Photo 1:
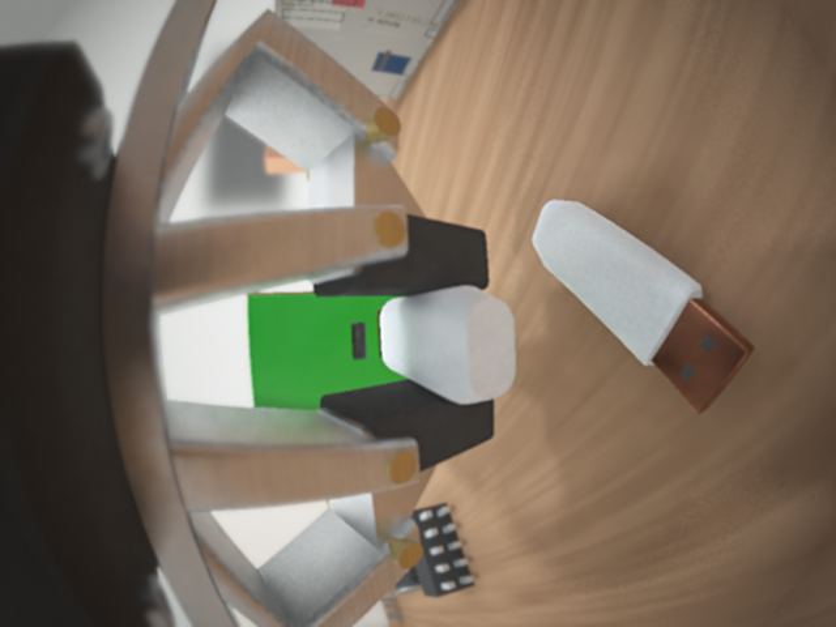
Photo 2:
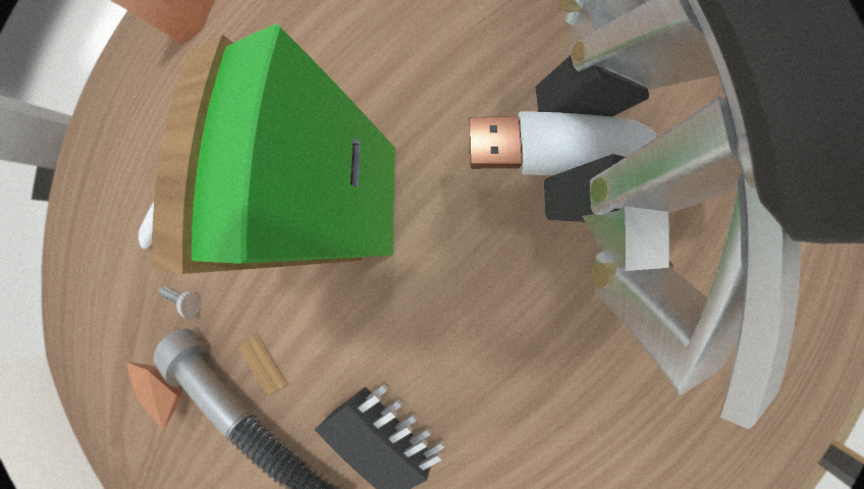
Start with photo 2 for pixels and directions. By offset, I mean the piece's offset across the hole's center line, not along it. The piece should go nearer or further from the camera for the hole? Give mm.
Nearer, 3 mm.

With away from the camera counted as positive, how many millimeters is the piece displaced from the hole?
3 mm

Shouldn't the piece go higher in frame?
No

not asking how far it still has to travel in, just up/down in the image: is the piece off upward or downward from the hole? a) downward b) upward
b

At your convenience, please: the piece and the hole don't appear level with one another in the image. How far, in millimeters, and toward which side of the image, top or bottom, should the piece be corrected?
Toward the bottom, 3 mm
